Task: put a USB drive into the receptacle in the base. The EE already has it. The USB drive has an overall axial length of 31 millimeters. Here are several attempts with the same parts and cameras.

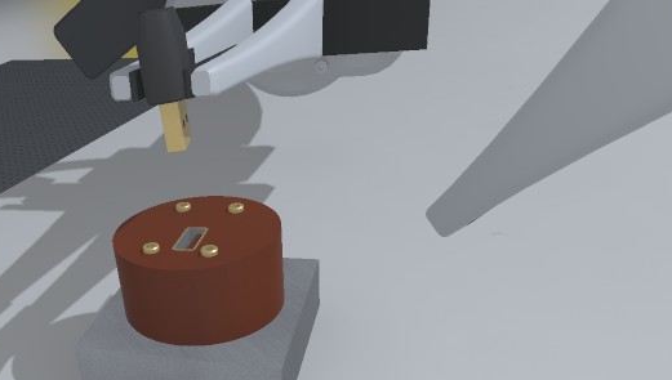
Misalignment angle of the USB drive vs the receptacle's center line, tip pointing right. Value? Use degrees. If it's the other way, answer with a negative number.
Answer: 3

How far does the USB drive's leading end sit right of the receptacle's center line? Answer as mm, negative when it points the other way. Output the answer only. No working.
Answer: 0.2

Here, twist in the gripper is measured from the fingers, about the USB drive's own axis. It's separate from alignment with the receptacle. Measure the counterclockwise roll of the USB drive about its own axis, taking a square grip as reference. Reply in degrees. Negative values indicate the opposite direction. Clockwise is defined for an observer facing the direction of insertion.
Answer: 11

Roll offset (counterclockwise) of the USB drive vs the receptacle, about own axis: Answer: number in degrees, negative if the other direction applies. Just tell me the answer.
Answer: 11
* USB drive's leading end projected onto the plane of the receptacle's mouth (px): (191, 241)

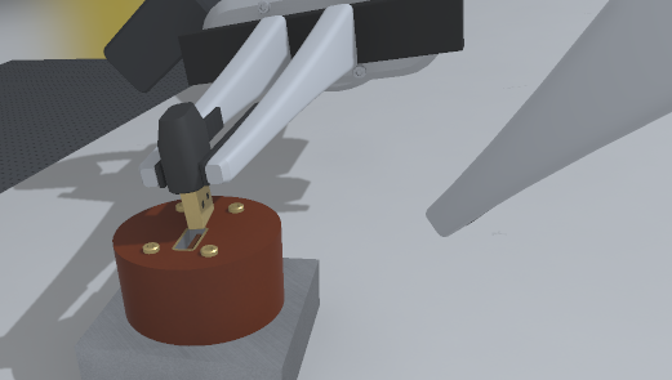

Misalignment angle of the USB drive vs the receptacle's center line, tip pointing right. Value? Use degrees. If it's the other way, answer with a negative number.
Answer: 6

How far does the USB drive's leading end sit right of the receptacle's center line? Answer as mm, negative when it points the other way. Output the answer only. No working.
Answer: 3.6

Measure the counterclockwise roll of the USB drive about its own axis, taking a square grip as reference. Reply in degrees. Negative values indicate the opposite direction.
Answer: 9

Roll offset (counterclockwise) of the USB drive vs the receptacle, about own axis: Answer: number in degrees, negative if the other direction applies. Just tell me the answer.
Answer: 3
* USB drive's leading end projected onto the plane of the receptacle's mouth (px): (202, 224)
